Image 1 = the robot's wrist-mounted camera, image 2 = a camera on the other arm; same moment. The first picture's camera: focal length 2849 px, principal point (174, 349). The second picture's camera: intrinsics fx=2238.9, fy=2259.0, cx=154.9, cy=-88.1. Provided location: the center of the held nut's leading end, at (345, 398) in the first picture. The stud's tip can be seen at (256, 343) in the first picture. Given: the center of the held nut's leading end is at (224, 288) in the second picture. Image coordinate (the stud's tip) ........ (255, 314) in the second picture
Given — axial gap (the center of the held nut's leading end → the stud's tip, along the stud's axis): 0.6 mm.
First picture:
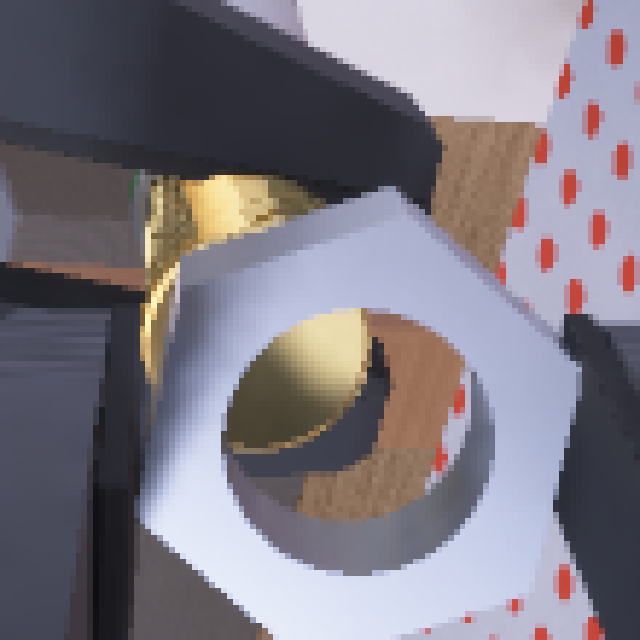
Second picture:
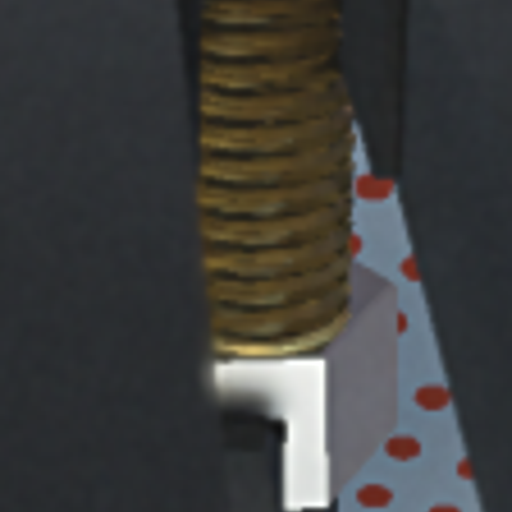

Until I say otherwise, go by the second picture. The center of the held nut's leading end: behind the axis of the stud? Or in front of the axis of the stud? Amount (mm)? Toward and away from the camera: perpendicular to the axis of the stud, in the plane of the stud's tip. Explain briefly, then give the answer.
The second picture: leading end at (224, 288), stud at (255, 314)
The first picture: leading end at (345, 398), stud at (256, 343)
Let g be the gap along the axis, d the offset away from the second picture's camera, and s the offset to the right in the second picture
s ≈ -2.0 mm
In the second picture it looks -1.5 mm out along the axis: 0.9 g - 0.44 d = -1.5
In the first picture it looks 4.2 mm across the axis (right is positive): 0.97 d + 0.25 s = 4.2
Solving: g = 0.7 mm, d = 4.8 mm
Final answer: 4.8 mm behind

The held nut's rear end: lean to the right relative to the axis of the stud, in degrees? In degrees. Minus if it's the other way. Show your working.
Leading end at (224, 288)
10 mm back along its center line: (228, 430)
If it were straight, that would be at (221, 429)
The difference has a component of 7.0 px to the right
At about 15.33 px/mm, that's 7.0 / 15.33 = 0.5 mm
Its rear end leans asin(0.5 / 10) = 3° that way, so its leading end points to the left
Final answer: 3
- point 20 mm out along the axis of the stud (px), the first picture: (267, 451)
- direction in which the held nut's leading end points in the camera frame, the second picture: [-0.04, -0.96, -0.27]
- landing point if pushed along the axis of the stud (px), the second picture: (224, 279)
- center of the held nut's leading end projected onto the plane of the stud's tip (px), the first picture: (344, 395)
